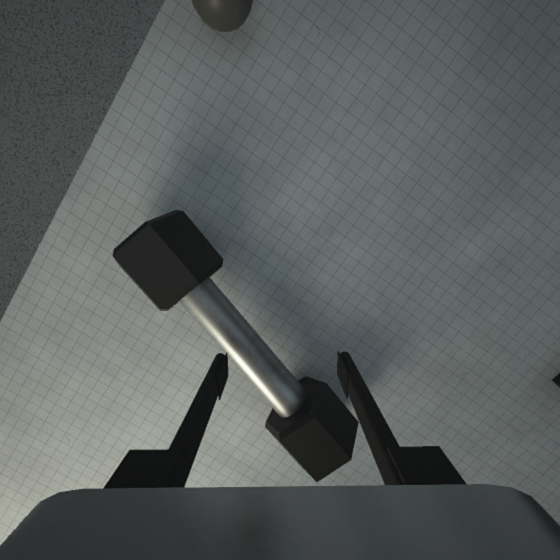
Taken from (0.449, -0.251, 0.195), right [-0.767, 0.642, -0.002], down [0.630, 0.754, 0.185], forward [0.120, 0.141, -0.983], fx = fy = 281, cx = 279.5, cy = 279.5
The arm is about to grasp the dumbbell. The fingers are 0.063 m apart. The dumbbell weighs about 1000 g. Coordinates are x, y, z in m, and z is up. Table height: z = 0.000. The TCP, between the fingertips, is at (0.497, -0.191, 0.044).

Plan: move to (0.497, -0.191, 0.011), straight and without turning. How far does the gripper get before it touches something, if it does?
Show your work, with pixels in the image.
Path of the gripper's tip: (282, 363) to (282, 340)
Height above the table: 0.044 m to 0.011 m
After 0.010 m, a finger hits the dumbbell at (230, 345).
Answer: About 0.010 m

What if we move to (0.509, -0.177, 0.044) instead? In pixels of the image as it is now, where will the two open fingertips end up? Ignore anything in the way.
(230, 392) and (337, 391)
